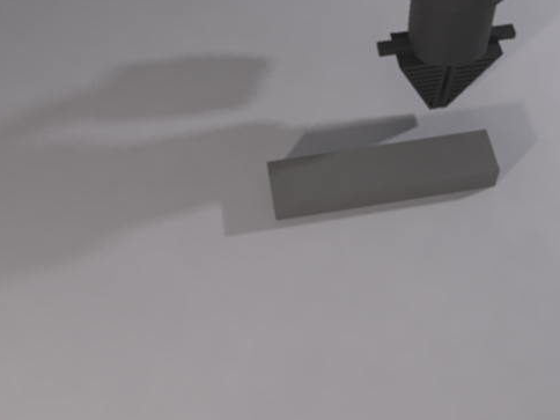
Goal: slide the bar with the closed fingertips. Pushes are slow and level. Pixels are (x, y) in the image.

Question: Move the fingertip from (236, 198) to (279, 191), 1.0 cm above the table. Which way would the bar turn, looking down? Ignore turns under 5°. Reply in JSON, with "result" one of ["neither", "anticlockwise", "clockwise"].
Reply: {"result": "neither"}
